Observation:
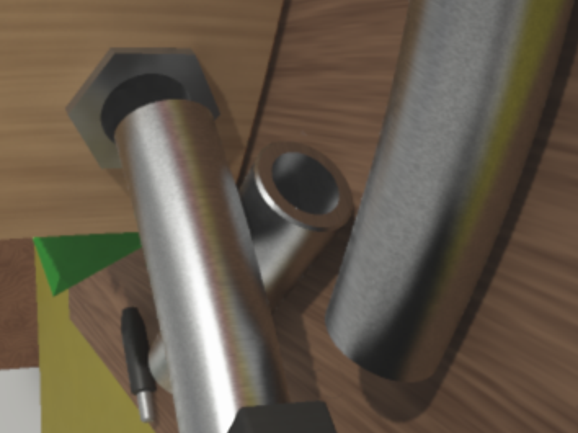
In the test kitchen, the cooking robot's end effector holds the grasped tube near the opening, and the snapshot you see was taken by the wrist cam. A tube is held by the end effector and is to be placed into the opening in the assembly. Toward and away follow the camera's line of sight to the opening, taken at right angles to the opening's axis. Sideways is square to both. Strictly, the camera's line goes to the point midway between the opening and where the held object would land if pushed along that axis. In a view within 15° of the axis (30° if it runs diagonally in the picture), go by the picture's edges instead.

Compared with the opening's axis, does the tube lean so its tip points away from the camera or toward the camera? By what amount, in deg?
17° toward

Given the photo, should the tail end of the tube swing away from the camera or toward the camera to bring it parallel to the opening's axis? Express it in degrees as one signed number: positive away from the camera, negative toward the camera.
-17

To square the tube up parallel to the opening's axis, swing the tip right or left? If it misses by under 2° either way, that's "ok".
Left

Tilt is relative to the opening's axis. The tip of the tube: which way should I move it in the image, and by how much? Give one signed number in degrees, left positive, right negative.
9°

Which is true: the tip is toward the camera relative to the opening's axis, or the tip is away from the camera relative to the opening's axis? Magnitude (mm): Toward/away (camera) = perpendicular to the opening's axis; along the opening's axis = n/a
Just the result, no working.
5.2 mm toward

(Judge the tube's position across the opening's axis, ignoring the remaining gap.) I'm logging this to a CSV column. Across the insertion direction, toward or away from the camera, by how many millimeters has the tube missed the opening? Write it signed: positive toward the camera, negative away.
5.2
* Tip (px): (164, 130)
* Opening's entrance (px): (146, 113)
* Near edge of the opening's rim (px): (127, 79)
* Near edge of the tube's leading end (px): (148, 104)
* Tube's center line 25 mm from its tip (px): (196, 242)
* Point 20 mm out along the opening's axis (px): (176, 171)
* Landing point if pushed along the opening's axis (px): (144, 93)
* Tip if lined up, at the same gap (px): (166, 151)
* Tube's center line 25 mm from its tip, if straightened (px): (206, 214)
